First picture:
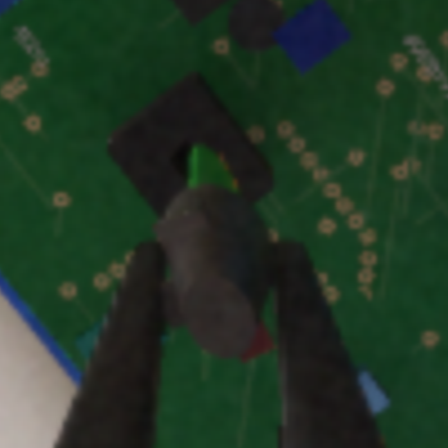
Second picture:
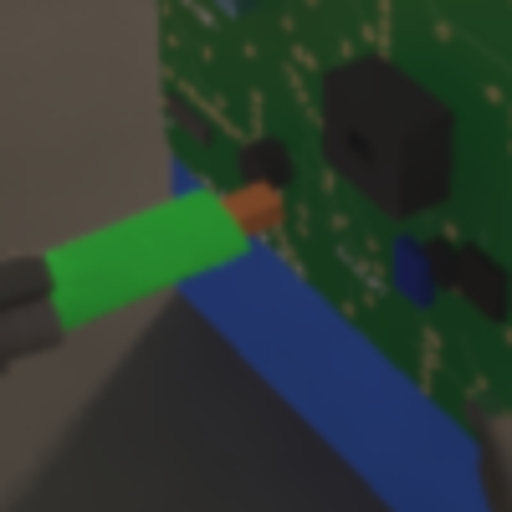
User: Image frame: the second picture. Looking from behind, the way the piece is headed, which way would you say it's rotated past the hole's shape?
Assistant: Clockwise.

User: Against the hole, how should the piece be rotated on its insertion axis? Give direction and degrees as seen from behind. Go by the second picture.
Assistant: Anticlockwise 10°

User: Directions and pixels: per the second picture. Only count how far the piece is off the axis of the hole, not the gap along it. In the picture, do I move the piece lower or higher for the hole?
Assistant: Move it higher in the picture.

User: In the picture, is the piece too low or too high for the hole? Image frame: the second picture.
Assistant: It's too low in the picture.

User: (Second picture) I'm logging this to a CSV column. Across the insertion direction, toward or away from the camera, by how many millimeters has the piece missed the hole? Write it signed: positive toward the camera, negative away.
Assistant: -3.2
